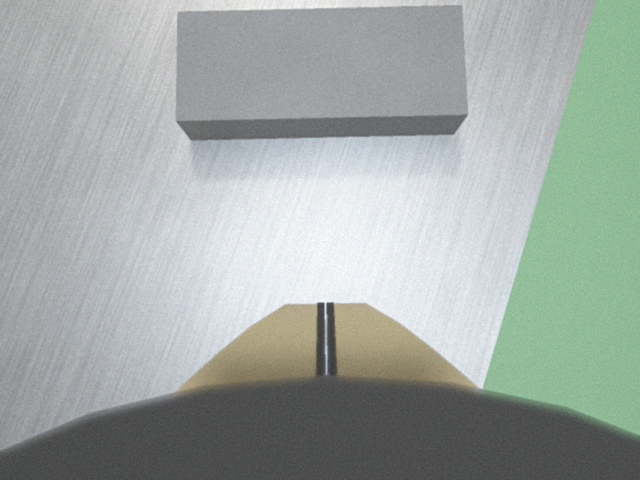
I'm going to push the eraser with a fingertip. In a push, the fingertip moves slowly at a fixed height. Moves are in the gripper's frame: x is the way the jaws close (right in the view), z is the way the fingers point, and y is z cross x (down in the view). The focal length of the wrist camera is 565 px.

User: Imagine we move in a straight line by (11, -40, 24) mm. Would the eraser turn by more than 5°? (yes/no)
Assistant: yes
